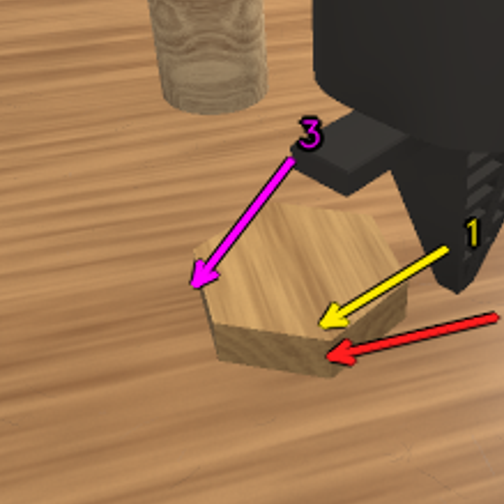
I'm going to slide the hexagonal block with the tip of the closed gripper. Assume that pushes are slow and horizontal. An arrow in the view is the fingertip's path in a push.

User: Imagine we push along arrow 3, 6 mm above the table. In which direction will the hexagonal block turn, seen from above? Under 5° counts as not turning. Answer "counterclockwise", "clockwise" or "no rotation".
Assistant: counterclockwise
